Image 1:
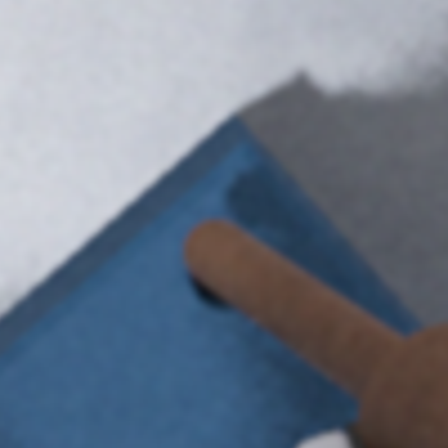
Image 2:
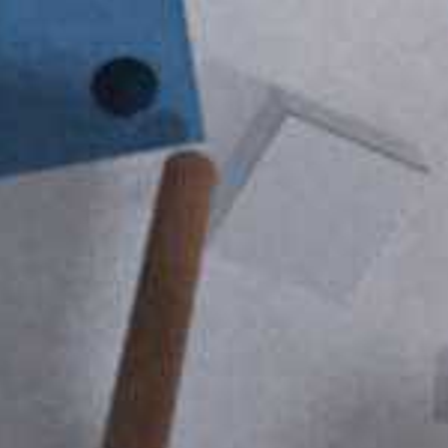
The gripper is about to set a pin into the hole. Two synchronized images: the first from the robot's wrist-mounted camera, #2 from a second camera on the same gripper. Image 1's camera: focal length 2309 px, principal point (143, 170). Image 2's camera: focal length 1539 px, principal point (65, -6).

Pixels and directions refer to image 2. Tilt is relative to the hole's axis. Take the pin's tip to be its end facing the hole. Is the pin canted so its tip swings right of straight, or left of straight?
Right

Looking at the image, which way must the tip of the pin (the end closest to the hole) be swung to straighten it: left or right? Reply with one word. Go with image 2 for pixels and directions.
left

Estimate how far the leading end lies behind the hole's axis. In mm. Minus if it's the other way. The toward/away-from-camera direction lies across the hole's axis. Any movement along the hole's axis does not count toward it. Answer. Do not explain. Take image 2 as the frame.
+2

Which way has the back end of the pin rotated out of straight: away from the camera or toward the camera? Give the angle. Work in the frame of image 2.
Away from the camera, 9°

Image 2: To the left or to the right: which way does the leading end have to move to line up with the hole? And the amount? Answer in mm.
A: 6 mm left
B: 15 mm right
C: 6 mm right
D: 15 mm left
A

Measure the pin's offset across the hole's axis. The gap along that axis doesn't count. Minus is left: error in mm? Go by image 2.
6 mm
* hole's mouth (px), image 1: (229, 272)
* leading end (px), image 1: (213, 250)
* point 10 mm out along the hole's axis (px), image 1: (232, 286)
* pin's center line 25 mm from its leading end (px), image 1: (302, 312)
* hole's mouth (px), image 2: (123, 87)
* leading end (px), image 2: (190, 171)
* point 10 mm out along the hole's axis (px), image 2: (131, 121)
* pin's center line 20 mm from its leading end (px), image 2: (167, 285)
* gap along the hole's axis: 22 mm
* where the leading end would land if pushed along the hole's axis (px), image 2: (168, 93)
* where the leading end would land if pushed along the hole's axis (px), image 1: (209, 222)

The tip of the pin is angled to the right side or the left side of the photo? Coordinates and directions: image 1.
It is angled to the left side.

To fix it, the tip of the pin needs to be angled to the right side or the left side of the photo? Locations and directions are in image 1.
It needs to be angled to the right side.

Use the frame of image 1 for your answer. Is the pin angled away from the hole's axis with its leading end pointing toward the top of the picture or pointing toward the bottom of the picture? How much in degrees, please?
up, 6°
